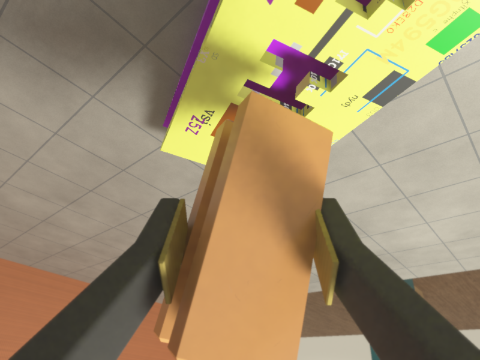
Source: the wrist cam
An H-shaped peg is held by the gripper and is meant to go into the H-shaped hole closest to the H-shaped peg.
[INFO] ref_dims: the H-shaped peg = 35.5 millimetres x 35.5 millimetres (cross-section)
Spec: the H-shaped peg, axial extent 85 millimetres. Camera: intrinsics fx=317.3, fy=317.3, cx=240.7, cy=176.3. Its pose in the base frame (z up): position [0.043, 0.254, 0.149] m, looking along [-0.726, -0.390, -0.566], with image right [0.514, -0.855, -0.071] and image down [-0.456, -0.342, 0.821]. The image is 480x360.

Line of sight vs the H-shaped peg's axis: 59 degrees
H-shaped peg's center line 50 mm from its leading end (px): [242, 247]

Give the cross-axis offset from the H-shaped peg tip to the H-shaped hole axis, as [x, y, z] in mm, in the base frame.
[1.6, -6.6, 0.1]

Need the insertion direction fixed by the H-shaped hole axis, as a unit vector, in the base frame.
[0.11, 0.01, -0.99]
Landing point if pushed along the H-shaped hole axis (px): [275, 81]

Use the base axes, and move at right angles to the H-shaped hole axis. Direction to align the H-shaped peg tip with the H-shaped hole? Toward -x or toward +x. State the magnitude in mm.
+x, 1.6 mm
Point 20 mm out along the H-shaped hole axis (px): [287, 120]
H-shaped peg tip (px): [271, 128]

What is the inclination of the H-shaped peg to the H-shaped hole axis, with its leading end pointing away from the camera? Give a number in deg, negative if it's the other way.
-7
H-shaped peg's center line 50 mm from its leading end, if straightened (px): [260, 246]
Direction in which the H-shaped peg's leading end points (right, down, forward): [0.24, -0.90, 0.36]

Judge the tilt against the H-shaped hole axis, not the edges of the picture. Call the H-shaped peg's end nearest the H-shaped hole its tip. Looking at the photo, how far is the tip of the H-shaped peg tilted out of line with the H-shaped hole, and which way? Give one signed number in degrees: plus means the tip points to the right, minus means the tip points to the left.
8°

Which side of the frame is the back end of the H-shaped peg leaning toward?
Left
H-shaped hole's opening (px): [289, 85]

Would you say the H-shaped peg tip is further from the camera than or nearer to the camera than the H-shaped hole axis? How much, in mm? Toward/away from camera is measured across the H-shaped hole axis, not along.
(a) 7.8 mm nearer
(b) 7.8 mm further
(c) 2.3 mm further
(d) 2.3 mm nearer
d

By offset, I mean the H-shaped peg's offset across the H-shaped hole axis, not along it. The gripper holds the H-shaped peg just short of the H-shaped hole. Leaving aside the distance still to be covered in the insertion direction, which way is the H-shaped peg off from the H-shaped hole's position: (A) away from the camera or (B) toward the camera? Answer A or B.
B
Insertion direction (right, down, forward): [0.12, -0.87, 0.48]

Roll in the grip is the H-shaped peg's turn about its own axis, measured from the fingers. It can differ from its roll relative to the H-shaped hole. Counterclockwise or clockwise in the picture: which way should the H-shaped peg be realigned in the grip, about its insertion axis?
counterclockwise

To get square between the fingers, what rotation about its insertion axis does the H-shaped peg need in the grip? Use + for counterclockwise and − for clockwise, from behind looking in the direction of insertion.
26°
